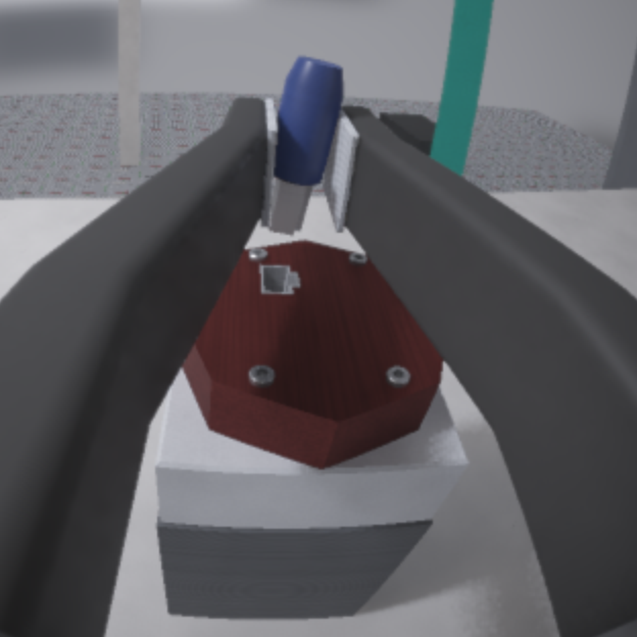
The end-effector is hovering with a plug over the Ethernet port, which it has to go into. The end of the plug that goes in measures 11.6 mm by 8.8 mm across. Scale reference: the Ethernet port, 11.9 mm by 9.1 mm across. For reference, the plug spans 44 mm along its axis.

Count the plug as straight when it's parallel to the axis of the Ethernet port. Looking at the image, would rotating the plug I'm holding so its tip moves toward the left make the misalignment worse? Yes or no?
Yes

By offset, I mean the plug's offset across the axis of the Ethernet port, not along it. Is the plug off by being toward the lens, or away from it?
Away from the lens, 5.0 mm.

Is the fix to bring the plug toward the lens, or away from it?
Toward the lens, 5.0 mm.

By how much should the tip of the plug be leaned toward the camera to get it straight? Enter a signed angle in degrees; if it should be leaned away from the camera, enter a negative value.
-4°
